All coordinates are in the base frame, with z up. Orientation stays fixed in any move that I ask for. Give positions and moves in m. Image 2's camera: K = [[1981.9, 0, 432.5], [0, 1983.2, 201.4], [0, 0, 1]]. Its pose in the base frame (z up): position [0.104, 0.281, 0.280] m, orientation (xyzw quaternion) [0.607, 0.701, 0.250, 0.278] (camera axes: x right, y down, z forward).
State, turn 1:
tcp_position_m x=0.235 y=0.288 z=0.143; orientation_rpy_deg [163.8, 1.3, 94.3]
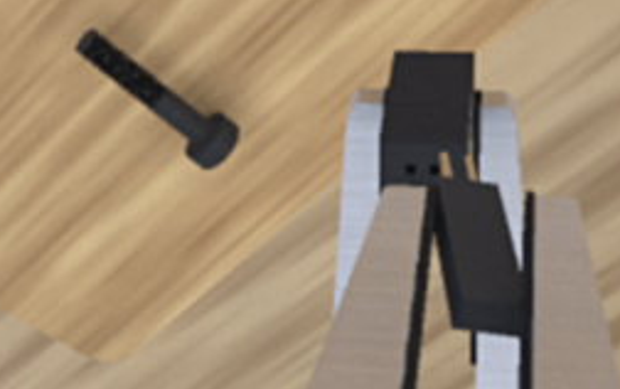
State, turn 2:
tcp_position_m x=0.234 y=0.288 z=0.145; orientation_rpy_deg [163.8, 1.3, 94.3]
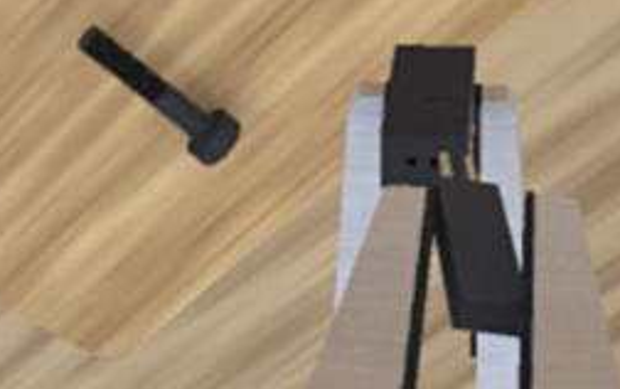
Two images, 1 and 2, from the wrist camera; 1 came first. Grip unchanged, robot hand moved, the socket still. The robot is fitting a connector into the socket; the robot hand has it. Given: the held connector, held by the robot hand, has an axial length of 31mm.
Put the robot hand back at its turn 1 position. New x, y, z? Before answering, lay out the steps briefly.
Now at x=0.234 y=0.288 z=0.145
Move by x=0.001 y=0.000 z=-0.002
x: 0.234 + 0.001 = 0.235
y: 0.288 + 0.000 = 0.288
z: 0.145 - 0.002 = 0.143
Answer: x=0.235 y=0.288 z=0.143

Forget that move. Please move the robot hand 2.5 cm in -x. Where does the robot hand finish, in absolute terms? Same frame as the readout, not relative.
x=0.209 y=0.288 z=0.145

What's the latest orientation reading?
[163.8, 1.3, 94.3]
